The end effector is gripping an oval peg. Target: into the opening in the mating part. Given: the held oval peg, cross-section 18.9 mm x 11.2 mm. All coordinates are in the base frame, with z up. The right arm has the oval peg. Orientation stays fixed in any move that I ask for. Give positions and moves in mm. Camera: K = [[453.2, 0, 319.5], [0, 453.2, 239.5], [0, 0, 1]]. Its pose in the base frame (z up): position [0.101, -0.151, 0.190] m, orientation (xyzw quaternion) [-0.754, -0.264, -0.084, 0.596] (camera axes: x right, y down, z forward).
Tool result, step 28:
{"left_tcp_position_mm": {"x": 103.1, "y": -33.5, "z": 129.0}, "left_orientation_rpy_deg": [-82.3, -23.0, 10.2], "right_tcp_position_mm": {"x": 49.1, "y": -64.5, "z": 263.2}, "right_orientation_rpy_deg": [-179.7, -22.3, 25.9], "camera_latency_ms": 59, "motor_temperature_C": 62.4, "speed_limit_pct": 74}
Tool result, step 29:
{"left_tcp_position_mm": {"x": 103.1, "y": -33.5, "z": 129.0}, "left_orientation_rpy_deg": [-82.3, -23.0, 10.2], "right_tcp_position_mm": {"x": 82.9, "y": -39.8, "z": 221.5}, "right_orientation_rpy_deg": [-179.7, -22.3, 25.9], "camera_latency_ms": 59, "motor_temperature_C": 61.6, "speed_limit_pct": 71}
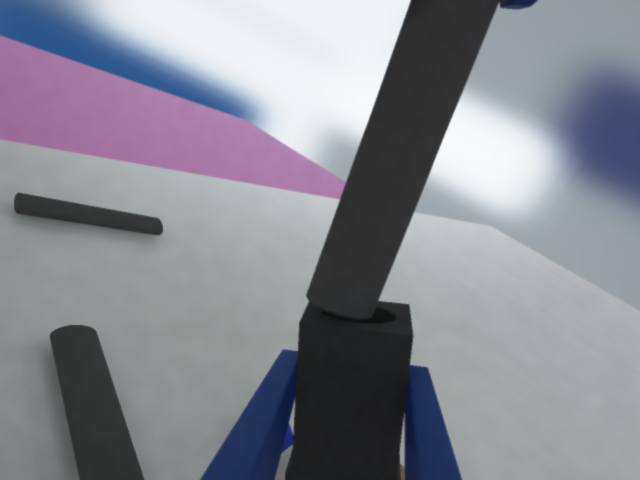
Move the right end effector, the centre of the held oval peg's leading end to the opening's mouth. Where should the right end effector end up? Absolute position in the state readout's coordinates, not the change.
{"x": 87.8, "y": -34.7, "z": 221.3}

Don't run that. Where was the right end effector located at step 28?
{"x": 49.1, "y": -64.5, "z": 263.2}

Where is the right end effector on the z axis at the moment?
221.5
